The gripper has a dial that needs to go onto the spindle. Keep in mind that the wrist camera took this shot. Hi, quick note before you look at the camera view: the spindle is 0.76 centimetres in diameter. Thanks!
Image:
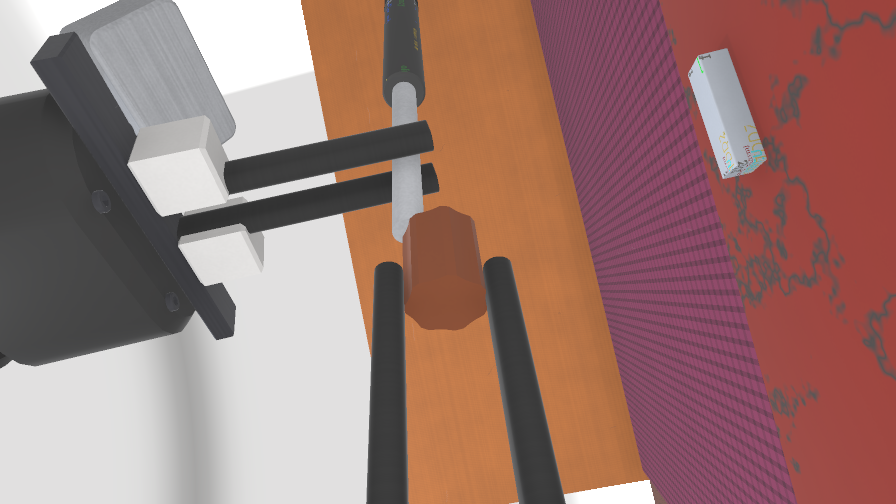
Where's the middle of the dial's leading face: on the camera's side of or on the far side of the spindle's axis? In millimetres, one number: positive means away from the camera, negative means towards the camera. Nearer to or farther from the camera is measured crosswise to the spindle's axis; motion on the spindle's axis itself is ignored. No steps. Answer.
+0.7
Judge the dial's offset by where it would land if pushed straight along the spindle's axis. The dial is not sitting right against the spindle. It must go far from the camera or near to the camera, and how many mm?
Near to the camera, by 0.7 mm.
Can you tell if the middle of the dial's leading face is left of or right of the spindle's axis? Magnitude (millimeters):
7.2 mm right
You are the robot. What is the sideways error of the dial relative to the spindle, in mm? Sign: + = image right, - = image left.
+7.2 mm
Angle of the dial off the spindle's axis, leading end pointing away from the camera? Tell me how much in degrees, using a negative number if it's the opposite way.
0.0
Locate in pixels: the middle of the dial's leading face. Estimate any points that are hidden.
x=439, y=234
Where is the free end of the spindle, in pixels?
x=408, y=231
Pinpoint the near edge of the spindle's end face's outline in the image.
x=407, y=219
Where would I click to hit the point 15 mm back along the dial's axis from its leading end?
x=444, y=281
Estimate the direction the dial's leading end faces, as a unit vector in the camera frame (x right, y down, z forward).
[-0.07, -0.69, 0.72]
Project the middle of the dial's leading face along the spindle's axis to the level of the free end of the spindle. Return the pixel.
x=439, y=232
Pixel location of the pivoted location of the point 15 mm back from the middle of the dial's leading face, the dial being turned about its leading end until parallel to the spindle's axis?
x=444, y=281
